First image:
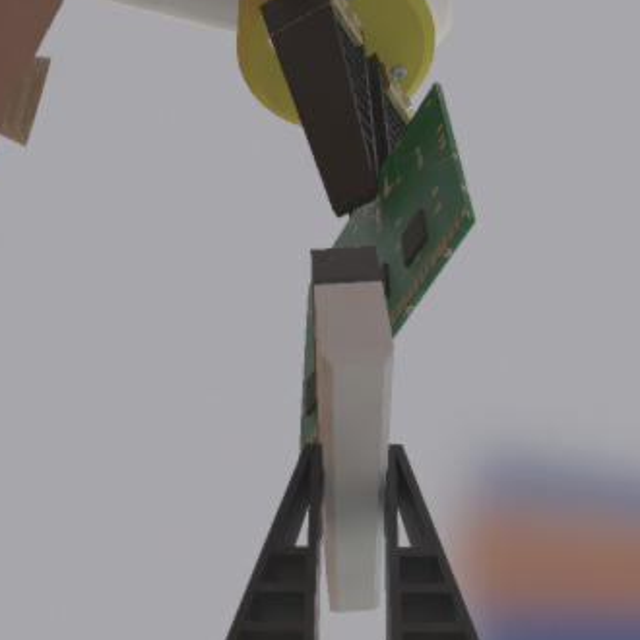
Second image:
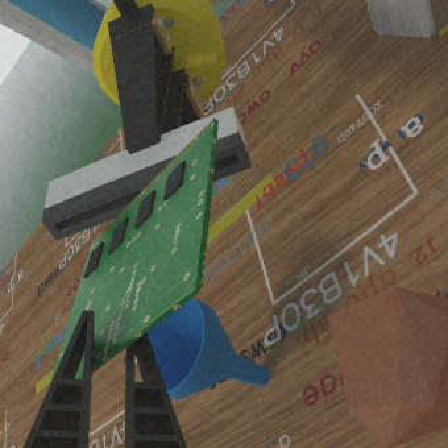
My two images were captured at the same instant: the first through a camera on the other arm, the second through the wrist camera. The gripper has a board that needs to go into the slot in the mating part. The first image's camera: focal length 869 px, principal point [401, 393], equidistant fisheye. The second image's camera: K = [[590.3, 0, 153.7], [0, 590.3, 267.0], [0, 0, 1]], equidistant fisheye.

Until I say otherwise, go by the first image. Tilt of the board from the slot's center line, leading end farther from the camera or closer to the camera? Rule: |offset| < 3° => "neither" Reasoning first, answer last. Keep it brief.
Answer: Leading end at [377, 355]
50 mm back along its center line: [371, 221]
If it were straight, that would be at [352, 199]
The difference has a component of 22.7 px farther from the camera
At about 3.49 px/mm, that's 22.7 / 3.49 = 6.5 mm
Its tail end leans asin(6.5 / 50) = 7° that way, so its leading end points closer to the camera
Answer: closer
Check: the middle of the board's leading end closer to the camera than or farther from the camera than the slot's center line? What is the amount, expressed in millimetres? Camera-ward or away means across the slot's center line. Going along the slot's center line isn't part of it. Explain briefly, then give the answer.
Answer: The first image: leading end at [377, 355], slot at [343, 405]
The second image: leading end at [149, 186], slot at [142, 195]
Let g be the gap along the axis, d the offset away from the first image's camera, and s the offset to the right in the first image
s ≈ 7.7 mm
In the first image it looks 8.4 mm out along the axis: 0.75 g - 0.66 d + 0.02 s = 8.4
In the second image it looks 2.1 mm across the axis (right is positive): -0.94 d - 0.35 s = 2.1
Solving: g = 6.5 mm, d = -5.1 mm
Answer: closer, 5.1 mm
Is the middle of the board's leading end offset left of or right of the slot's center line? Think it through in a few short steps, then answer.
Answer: Leading end at [377, 355], slot at [343, 405]
Gap along the axis ≈ 6.5 mm
Pushed straight in, it lands at [382, 380]
Its miss has a component of 42.1 px right
Scale that way ≈ 5.49 px/mm
Offset = 42.1 / 5.49 = 7.7 mm
Answer: right
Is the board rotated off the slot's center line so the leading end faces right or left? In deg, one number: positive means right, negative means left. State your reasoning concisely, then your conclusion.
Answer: Leading end at [377, 355]
50 mm back along its center line: [371, 221]
If it were straight, that would be at [352, 199]
The difference has a component of 16.6 px right
At about 4.36 px/mm, that's 16.6 / 4.36 = 3.8 mm
Its tail end leans asin(3.8 / 50) = 4° that way, so its leading end points left
Answer: -4
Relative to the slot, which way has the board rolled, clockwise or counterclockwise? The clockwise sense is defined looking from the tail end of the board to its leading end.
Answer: counterclockwise
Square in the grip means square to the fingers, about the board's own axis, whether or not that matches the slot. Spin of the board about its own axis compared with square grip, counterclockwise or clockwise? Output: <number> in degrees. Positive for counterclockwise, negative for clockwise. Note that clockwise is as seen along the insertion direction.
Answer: -32
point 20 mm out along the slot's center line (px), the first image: [334, 330]
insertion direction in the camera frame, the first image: [0.14, 0.74, -0.66]
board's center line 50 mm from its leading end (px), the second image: [121, 306]
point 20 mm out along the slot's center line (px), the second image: [142, 236]
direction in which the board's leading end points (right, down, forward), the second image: [0.13, -0.70, 0.70]
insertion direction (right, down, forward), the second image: [-0.01, -0.73, 0.69]
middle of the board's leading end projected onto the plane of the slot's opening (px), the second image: [149, 173]
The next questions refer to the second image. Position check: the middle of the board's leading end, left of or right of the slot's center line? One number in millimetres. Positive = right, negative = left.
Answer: +2.2
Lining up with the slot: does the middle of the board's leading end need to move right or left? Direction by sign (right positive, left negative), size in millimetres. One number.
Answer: -2.2
